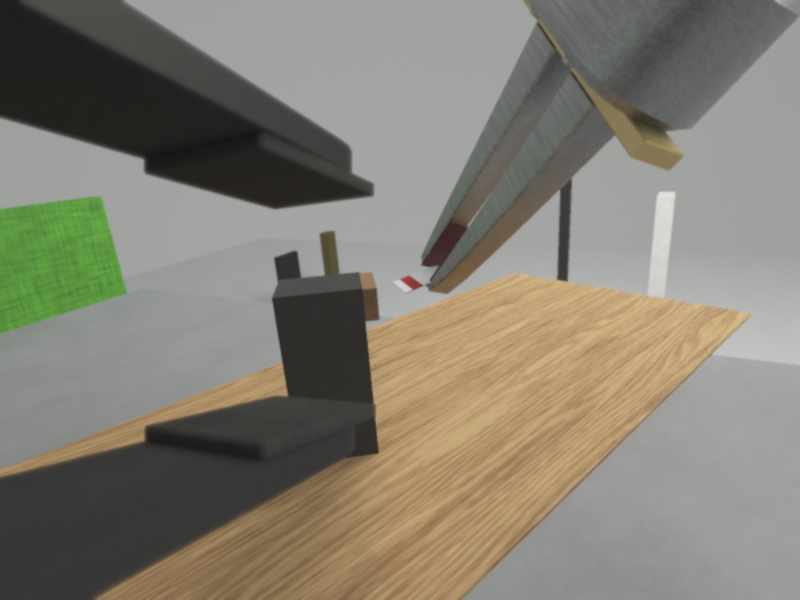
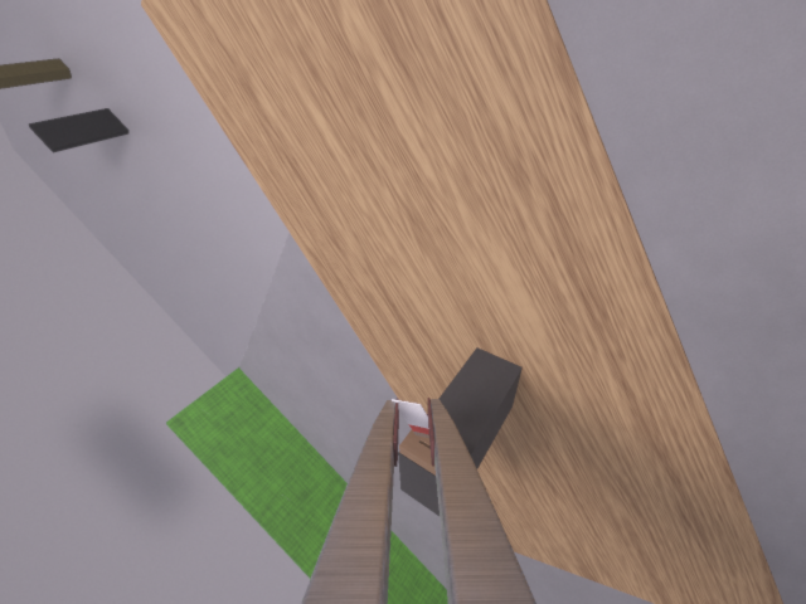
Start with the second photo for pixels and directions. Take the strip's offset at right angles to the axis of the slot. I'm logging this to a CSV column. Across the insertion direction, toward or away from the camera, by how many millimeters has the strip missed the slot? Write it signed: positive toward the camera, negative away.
1.3
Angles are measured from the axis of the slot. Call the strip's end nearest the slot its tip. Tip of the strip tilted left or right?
Right
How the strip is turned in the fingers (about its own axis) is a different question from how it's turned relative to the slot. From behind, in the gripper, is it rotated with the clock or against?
with
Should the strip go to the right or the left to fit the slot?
It should go to the right.
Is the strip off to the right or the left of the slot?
It's off to the left.
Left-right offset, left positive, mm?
1.9 mm
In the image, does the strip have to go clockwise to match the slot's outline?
Yes.
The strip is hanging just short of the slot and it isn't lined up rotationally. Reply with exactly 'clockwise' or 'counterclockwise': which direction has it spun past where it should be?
counterclockwise
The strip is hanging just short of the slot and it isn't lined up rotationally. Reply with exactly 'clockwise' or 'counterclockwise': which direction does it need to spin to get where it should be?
clockwise
